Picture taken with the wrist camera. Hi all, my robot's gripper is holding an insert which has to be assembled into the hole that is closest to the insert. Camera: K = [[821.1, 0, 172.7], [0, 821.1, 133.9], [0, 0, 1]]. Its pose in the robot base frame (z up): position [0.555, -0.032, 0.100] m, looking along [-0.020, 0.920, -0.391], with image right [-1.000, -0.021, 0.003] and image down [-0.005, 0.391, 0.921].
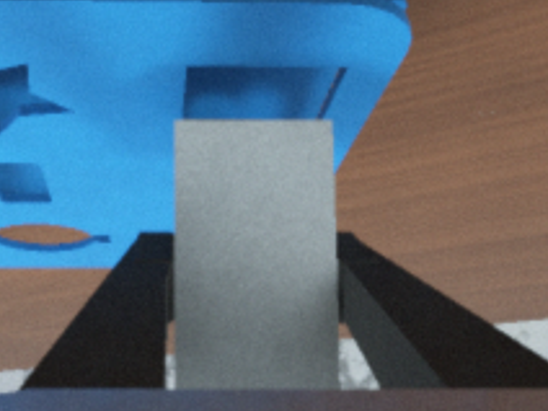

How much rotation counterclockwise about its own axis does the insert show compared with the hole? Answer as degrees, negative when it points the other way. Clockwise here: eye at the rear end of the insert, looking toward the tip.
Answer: 2

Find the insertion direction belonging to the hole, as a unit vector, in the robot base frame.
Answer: [0.00, 0.00, -1.00]

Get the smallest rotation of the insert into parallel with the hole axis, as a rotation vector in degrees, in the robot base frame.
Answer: [13, 0, 0]

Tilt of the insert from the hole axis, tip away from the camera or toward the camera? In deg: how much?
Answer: Toward, 13°

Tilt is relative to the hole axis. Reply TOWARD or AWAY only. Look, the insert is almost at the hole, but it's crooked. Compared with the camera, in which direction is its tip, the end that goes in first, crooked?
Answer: TOWARD

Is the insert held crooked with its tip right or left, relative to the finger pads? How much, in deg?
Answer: 0°

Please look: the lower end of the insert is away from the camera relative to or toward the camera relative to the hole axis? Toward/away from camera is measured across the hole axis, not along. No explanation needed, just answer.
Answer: Toward

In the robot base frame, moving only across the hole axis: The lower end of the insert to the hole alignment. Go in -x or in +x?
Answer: -x
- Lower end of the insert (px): x=246, y=133
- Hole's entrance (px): x=257, y=101
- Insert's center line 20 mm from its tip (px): x=248, y=233
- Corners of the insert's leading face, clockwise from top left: x=174, y=120, x=332, y=120, x=307, y=144, x=174, y=144
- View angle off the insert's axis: 80°
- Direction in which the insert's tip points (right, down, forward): [0.00, -0.99, 0.17]
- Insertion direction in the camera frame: [0.00, -0.92, 0.39]
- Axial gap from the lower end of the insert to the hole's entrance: 9.3 mm
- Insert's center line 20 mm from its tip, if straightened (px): x=250, y=229
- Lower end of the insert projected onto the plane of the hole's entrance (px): x=244, y=91
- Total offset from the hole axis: 5.6 mm
